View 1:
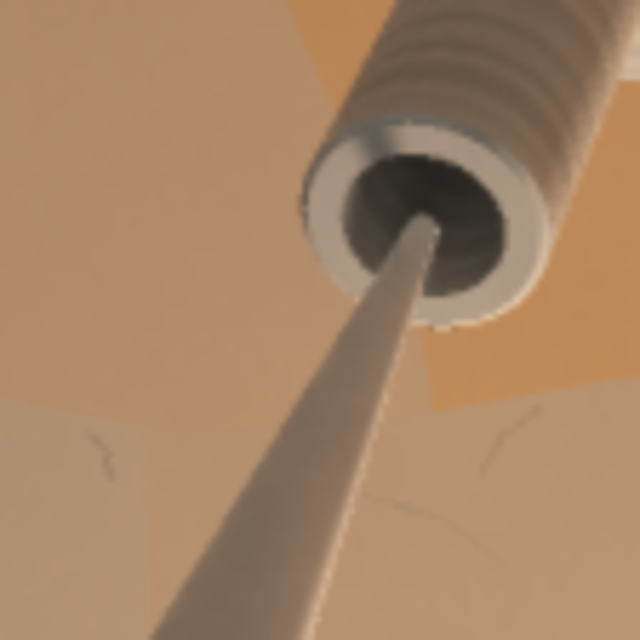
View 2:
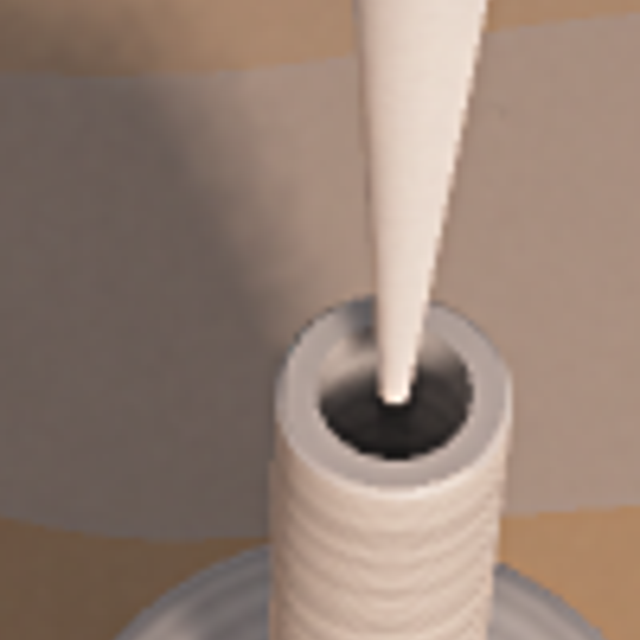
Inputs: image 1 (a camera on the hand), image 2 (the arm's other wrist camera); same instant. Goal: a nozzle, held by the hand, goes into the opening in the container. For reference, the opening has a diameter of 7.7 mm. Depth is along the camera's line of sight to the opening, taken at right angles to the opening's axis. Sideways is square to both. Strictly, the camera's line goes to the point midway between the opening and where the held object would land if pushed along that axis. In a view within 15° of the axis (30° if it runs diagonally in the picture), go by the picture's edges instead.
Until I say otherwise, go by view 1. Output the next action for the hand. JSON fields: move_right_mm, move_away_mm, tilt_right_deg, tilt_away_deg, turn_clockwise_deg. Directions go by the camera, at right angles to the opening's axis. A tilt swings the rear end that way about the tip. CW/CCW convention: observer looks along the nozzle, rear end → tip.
{"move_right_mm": 0.0, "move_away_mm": 0.0, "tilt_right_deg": 0, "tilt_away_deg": 0, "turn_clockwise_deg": 0}
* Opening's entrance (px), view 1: [423, 226]
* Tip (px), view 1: [423, 228]
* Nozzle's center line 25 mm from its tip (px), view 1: [281, 535]
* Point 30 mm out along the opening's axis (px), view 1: [251, 603]
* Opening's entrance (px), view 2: [394, 391]
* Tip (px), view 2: [394, 390]
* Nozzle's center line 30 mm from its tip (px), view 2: [416, 39]
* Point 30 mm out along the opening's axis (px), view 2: [418, 39]
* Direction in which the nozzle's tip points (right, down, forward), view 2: [0.00, 0.60, 0.80]
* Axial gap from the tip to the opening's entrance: 0.2 mm
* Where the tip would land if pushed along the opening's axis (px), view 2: [394, 392]
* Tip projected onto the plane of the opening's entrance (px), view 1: [424, 226]
